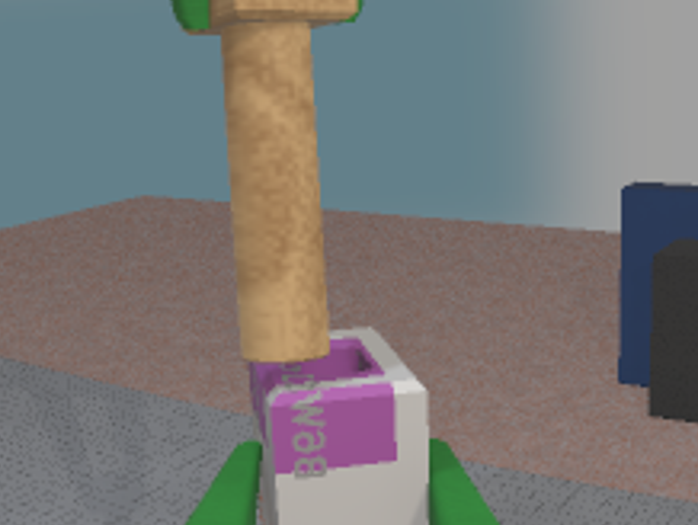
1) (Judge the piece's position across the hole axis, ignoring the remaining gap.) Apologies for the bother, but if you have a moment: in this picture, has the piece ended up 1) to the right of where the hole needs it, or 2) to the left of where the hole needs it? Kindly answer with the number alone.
2

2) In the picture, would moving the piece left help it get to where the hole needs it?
No

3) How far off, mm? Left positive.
7 mm

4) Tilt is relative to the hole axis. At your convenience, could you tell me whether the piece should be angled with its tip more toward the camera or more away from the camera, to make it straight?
Away

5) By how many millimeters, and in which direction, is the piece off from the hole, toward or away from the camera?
9 mm toward the camera

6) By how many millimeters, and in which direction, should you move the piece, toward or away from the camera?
9 mm away from the camera
